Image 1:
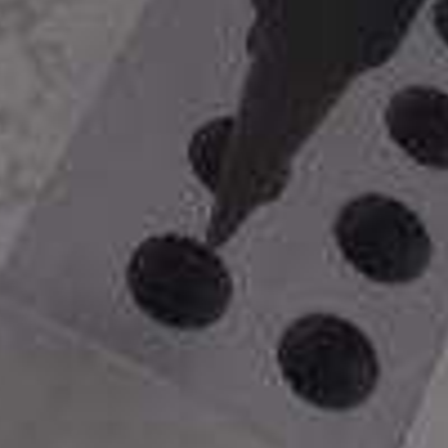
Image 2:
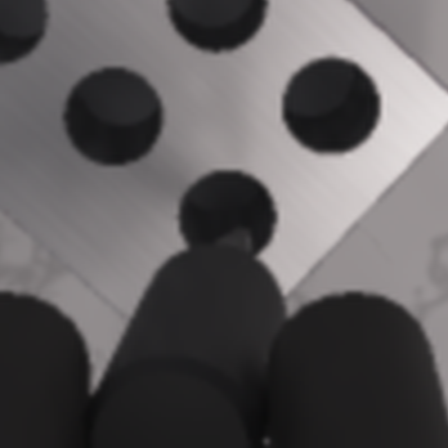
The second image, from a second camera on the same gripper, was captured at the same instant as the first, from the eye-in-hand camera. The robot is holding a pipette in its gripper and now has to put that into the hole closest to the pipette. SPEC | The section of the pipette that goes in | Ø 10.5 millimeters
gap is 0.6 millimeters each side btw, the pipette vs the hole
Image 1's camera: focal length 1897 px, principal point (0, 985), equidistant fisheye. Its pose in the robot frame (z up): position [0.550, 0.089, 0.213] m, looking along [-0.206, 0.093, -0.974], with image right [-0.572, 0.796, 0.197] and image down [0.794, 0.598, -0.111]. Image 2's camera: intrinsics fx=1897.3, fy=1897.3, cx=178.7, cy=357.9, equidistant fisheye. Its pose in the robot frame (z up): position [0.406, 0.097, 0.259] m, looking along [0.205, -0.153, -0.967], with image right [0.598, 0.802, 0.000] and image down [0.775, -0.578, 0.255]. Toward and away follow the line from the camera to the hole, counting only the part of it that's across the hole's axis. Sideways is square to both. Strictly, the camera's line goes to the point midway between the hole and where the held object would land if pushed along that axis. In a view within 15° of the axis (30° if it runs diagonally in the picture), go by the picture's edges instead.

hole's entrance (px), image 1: (179, 281)
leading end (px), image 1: (215, 240)
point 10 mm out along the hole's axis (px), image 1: (208, 237)
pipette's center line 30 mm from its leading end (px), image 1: (305, 56)
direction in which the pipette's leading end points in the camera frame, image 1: [-0.16, 0.20, 0.97]
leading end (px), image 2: (239, 236)
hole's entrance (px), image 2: (227, 218)
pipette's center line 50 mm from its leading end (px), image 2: (201, 351)
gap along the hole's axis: 11.2 mm
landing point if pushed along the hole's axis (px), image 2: (236, 217)
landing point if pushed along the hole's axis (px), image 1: (183, 290)
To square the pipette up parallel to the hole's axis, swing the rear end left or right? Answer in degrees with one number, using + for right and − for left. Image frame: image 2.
6
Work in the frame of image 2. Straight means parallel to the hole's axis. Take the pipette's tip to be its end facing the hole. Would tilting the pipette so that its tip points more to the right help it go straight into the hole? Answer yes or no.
no
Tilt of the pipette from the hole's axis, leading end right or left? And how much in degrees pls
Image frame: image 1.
right, 4 degrees
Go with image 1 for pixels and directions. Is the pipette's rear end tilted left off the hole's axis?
yes
